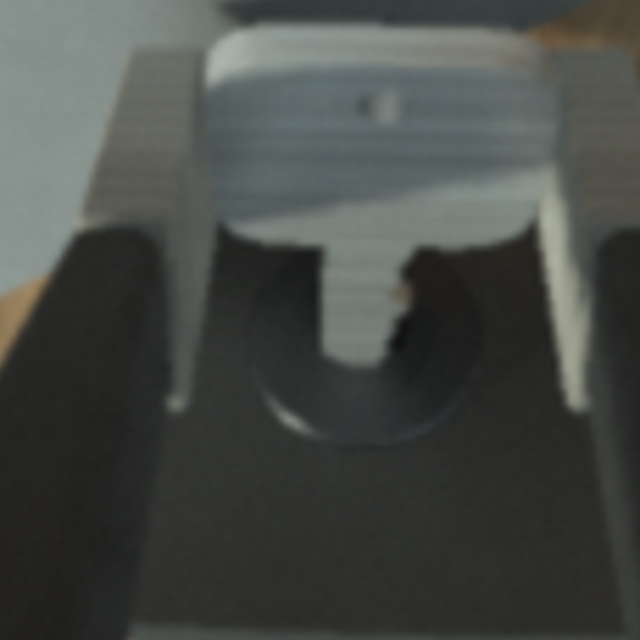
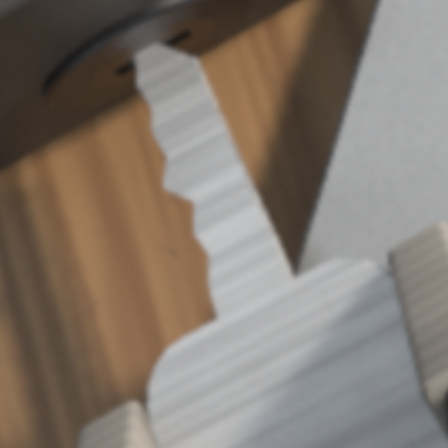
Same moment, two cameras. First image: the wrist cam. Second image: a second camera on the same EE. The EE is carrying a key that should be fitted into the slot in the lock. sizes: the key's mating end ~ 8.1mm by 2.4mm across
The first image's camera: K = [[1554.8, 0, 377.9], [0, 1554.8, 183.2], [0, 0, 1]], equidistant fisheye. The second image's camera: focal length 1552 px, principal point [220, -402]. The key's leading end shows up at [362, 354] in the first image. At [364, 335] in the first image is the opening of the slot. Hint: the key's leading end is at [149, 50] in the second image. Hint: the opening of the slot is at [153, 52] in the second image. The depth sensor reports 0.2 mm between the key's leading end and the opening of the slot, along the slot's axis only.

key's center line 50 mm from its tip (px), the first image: [384, 66]
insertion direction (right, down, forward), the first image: [0.00, 0.51, 0.86]
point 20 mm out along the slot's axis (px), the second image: [239, 234]
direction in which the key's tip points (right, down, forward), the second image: [-0.41, -0.78, 0.47]
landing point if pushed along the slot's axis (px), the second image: [148, 48]
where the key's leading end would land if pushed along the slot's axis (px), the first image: [362, 355]

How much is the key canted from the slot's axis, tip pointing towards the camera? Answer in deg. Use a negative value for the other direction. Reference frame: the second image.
0

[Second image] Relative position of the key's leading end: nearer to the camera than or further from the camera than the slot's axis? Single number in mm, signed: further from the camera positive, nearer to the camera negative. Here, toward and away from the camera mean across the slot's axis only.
-2.2

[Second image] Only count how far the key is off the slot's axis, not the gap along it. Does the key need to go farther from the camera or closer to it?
Farther from the camera, by 2.2 mm.

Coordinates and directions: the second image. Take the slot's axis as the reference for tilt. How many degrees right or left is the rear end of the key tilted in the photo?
2° left.
